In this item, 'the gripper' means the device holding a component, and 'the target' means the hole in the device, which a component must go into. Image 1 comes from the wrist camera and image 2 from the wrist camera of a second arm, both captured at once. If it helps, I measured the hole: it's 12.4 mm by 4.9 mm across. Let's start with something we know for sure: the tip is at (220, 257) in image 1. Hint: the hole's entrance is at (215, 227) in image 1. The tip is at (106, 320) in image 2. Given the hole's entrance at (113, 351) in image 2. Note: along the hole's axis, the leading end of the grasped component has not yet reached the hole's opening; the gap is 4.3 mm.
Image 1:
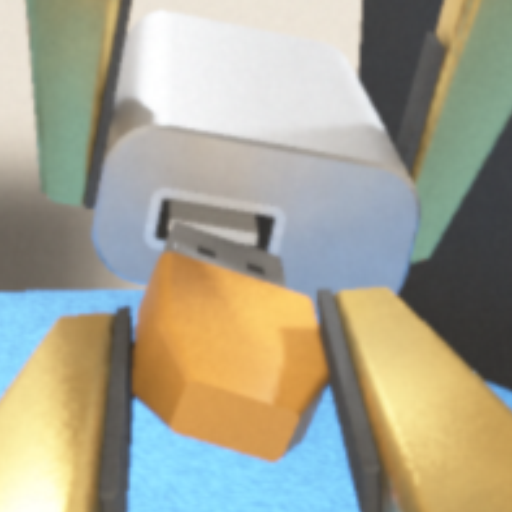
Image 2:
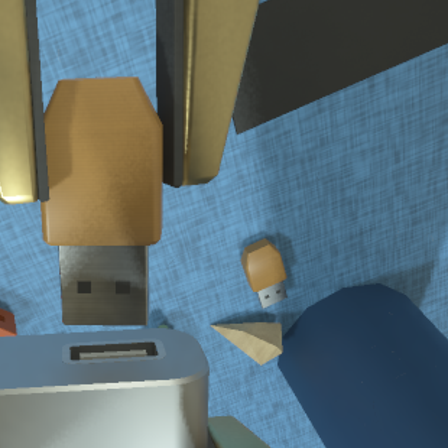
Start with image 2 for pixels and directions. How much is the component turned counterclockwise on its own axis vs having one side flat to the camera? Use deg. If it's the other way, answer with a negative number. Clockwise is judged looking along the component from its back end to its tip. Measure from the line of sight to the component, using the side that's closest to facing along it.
-6.8

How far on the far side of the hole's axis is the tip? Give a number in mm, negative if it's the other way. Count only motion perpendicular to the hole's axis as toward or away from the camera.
+1

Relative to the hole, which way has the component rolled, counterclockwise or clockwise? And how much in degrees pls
clockwise, 9.7°

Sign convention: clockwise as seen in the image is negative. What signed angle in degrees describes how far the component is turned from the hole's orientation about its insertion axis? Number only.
-9.7

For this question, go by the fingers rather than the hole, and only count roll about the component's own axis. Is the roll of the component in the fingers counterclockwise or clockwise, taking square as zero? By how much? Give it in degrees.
clockwise, 25.1°

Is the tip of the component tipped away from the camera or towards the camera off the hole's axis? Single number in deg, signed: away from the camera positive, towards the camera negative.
0.0
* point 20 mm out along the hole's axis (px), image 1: (222, 311)
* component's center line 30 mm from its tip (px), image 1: (233, 407)
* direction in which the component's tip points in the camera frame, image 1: [-0.09, -0.31, 0.95]
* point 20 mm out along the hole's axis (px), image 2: (108, 212)
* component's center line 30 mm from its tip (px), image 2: (99, 97)
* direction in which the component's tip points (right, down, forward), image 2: [0.04, 0.92, 0.39]
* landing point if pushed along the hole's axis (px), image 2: (107, 347)
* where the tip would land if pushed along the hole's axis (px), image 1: (219, 241)
